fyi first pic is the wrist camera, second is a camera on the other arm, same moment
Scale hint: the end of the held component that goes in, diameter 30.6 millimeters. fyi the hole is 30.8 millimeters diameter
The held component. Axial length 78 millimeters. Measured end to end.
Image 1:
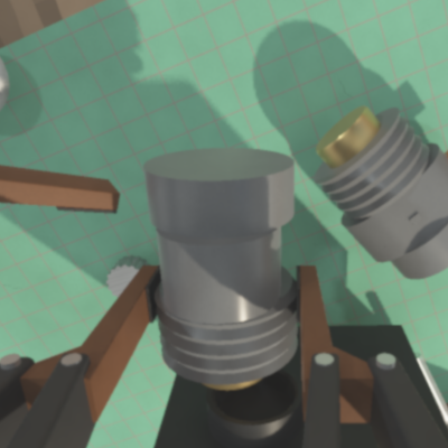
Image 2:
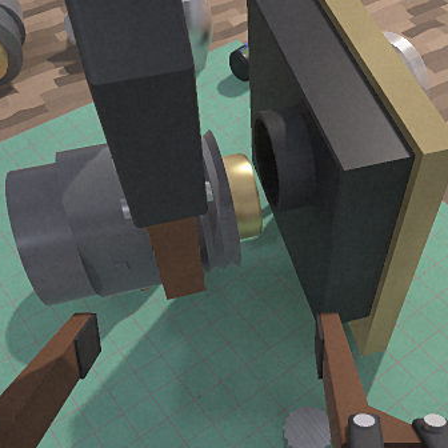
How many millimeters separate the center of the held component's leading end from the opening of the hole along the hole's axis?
8 mm
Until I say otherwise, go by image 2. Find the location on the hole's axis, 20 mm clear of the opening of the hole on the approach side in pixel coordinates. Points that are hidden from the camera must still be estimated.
[213, 174]
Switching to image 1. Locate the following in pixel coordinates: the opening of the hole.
[255, 390]
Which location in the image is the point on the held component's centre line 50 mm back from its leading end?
[224, 244]
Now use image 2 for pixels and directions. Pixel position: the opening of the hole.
[266, 163]
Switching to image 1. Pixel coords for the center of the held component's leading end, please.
[231, 365]
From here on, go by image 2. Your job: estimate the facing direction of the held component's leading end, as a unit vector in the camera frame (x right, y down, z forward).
[0.96, -0.23, 0.17]
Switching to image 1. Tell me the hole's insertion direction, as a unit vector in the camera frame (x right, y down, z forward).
[0.00, 0.92, 0.40]
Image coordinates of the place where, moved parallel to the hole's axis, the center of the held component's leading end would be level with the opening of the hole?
[232, 382]
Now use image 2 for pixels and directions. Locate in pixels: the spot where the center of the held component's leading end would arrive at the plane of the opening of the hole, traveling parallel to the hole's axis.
[273, 189]
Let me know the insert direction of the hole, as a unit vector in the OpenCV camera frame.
[0.96, -0.24, 0.17]
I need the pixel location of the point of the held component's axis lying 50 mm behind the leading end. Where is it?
[115, 222]
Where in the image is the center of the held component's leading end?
[251, 194]
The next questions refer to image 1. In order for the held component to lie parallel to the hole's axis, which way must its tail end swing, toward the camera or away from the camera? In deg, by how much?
away, 0.2°
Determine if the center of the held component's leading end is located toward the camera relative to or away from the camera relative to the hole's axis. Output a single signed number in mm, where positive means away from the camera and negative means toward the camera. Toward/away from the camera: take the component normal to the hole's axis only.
+6
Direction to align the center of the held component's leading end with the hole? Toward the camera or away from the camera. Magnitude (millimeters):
toward, 6 mm
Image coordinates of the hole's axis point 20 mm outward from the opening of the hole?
[253, 346]
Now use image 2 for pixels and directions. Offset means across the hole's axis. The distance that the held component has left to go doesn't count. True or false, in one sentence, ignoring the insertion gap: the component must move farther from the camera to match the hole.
True, it must move farther from the camera.
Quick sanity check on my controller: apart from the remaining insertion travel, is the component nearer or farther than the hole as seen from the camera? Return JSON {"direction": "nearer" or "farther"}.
{"direction": "nearer"}
